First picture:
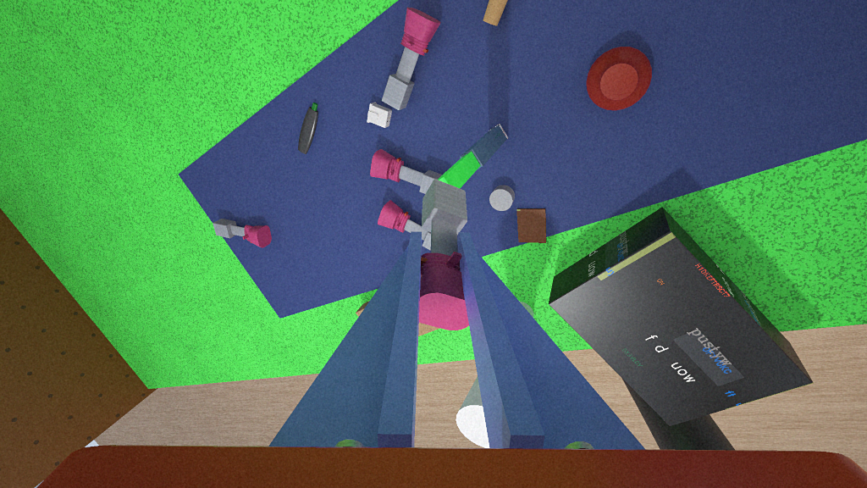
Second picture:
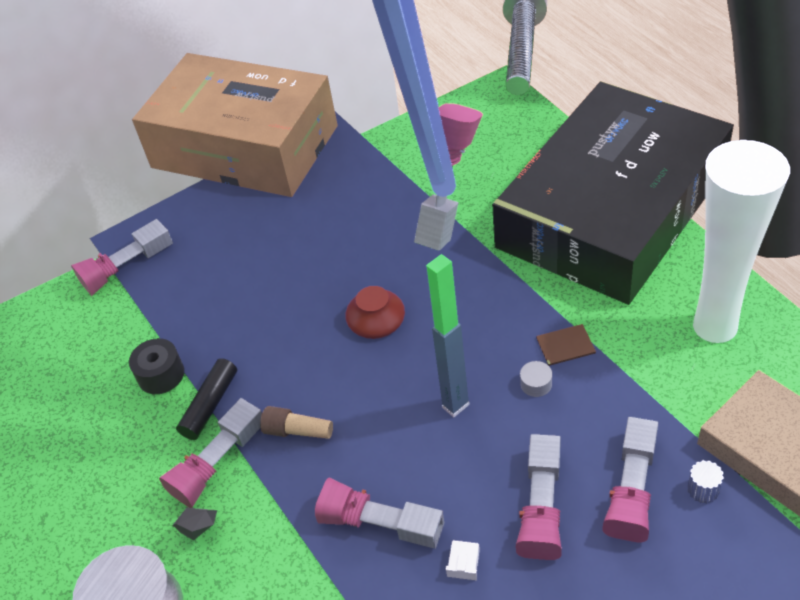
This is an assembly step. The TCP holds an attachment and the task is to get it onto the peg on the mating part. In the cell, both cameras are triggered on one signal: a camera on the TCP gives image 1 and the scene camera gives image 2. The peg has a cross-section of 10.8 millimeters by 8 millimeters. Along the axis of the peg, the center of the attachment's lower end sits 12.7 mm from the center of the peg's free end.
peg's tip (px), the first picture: (443, 189)
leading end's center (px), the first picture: (443, 194)
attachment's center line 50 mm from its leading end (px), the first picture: (444, 271)
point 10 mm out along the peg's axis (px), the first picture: (437, 195)
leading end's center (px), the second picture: (432, 241)
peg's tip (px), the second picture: (439, 263)
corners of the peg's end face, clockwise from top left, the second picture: (426, 265), (441, 254), (451, 261), (436, 273)
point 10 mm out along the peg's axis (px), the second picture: (437, 250)
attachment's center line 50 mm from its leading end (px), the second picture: (450, 151)
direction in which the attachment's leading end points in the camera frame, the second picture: [-0.17, 0.87, 0.47]
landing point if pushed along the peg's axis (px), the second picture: (434, 257)
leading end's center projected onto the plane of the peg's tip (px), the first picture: (451, 186)
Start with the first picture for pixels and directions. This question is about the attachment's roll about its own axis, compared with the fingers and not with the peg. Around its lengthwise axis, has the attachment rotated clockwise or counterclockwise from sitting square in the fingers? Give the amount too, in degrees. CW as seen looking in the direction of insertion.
clockwise, 24 degrees
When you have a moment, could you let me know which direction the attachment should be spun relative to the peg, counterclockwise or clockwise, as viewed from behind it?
Clockwise
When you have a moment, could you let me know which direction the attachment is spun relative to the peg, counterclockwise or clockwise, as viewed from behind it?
Counterclockwise
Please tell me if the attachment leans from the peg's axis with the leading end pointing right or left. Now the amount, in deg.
left, 19 degrees
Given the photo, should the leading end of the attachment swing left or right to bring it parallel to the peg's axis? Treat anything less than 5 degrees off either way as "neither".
right
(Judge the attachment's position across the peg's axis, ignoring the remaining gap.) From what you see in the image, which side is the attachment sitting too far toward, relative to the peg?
The right
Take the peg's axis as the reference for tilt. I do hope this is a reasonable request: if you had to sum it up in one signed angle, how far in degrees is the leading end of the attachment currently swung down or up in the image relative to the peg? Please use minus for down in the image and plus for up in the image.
+17°
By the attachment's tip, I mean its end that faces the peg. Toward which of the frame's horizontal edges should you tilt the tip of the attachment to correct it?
Toward the bottom edge
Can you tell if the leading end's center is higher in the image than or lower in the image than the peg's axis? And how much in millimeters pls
higher, 2.0 mm
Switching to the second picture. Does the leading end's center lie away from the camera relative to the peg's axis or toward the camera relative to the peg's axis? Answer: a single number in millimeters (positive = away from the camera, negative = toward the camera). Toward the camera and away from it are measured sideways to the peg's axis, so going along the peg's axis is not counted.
4.6
